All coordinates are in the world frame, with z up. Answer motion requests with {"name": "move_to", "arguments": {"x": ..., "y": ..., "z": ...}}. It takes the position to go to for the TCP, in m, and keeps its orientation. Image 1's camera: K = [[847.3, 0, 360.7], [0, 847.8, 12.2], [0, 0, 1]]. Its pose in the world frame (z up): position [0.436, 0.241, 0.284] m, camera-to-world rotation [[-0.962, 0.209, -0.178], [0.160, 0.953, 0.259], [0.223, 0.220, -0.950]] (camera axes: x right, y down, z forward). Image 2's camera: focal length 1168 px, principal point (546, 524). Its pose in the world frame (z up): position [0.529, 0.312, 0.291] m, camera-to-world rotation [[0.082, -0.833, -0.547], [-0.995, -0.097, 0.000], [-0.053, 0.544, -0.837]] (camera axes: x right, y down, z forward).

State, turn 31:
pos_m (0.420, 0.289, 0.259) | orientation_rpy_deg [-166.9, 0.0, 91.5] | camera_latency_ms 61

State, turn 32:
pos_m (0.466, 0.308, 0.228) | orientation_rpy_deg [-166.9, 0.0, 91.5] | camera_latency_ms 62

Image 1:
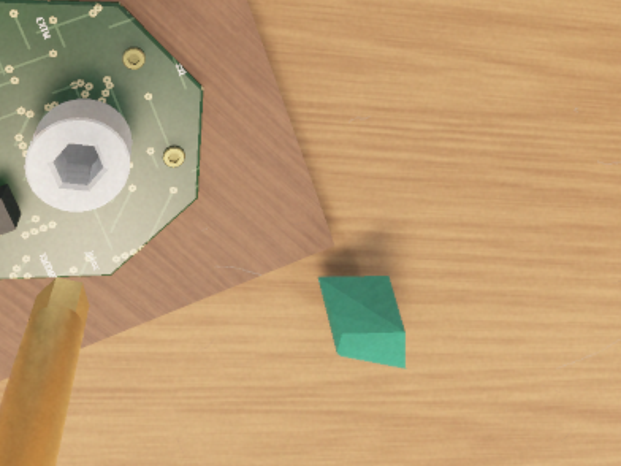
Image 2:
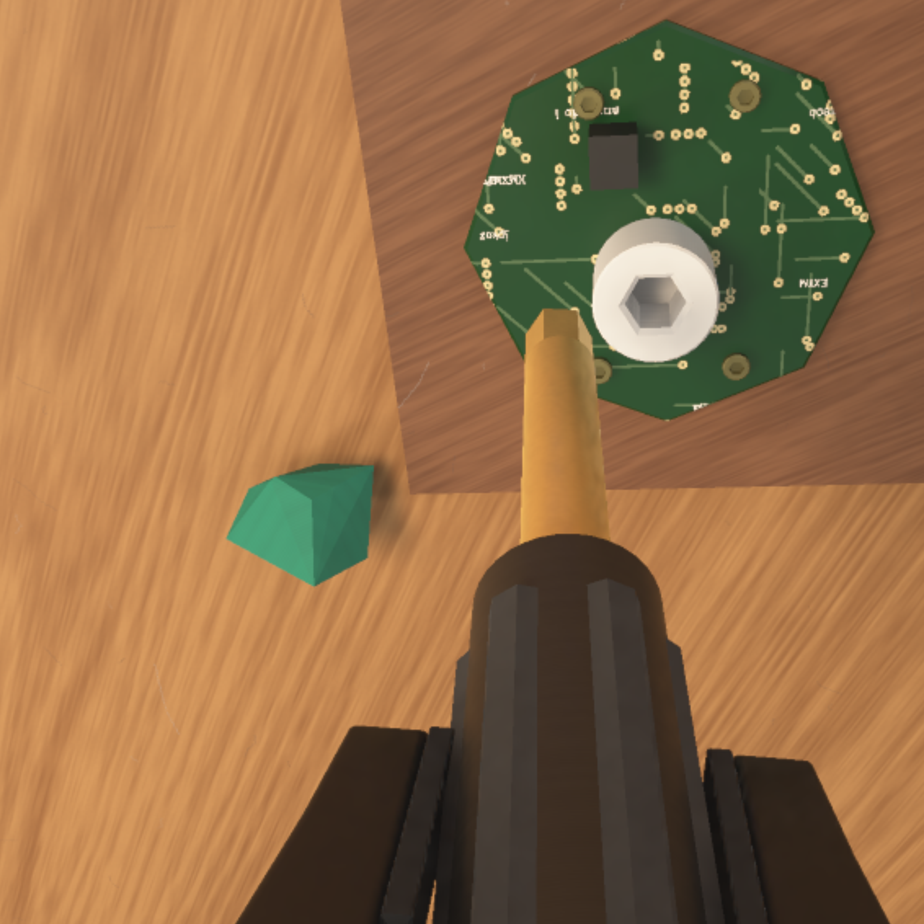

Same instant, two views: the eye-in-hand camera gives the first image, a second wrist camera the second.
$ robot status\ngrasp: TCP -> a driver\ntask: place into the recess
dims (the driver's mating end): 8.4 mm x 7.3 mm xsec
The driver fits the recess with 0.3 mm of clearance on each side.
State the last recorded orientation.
[-166.9, 0.0, 91.5]
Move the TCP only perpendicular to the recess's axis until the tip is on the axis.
{"name": "move_to", "arguments": {"x": 0.462, "y": 0.294, "z": 0.228}}
